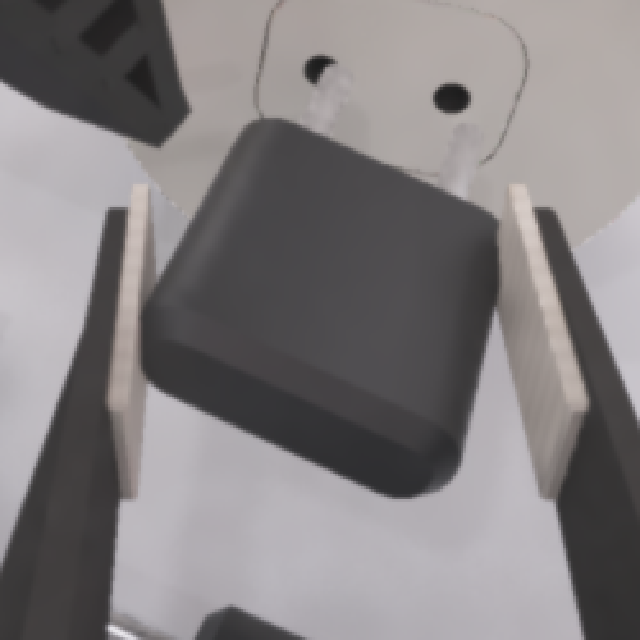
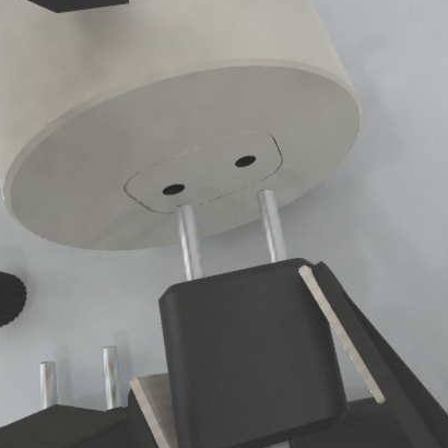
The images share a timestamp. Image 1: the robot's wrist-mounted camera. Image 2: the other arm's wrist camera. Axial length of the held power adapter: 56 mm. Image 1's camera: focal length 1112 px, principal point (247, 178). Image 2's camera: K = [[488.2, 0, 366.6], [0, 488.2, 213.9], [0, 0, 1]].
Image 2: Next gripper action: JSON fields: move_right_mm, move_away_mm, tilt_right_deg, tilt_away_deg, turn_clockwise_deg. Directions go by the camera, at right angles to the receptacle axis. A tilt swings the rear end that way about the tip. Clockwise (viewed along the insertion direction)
{"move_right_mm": -1.4, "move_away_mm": 4.0, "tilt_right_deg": 9, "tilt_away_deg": -2, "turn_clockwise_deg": -9}
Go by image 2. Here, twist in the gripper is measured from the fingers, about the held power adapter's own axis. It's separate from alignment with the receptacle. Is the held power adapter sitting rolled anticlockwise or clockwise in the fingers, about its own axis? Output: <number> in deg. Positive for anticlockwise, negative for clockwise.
-17
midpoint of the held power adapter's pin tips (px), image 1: (403, 104)
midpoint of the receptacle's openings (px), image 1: (386, 84)
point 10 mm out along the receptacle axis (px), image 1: (382, 126)
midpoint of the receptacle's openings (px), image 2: (209, 175)
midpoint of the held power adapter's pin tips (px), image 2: (225, 199)
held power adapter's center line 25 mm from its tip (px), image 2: (243, 300)
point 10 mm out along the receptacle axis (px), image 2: (222, 210)
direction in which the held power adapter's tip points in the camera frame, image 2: [-0.25, -0.93, 0.27]
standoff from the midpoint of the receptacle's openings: 9.2 mm
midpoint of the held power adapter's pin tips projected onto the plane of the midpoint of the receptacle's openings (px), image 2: (213, 166)
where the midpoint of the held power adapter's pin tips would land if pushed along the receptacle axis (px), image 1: (407, 66)
